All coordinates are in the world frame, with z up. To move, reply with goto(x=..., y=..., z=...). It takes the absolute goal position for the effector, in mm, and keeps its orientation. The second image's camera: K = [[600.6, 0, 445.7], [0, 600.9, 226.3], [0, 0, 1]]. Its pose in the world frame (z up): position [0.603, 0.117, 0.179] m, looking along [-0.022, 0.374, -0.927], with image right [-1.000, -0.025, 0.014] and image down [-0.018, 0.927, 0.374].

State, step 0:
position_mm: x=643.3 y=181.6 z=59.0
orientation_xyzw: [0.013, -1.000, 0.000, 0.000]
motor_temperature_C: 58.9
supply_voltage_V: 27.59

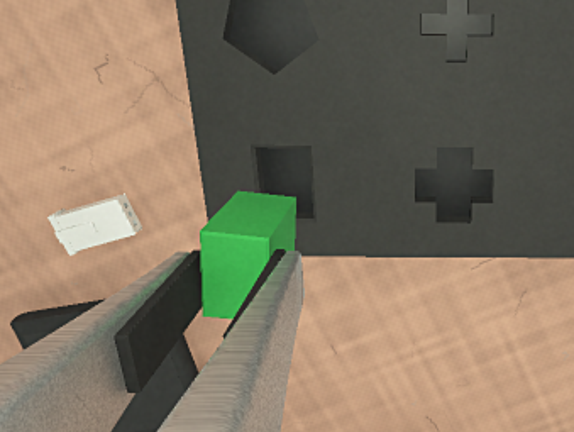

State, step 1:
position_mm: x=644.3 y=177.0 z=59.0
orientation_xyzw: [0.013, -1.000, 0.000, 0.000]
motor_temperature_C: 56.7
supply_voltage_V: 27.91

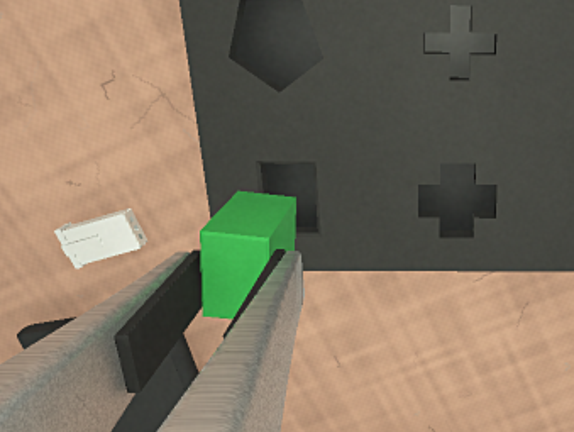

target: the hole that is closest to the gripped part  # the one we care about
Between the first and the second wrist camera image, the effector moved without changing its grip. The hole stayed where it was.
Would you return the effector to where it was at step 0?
goto(x=643.3, y=181.6, z=59.0)

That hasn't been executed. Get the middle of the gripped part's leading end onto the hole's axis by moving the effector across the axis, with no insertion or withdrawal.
goto(x=644.2, y=177.0, z=59.0)

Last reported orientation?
[0.013, -1.000, 0.000, 0.000]
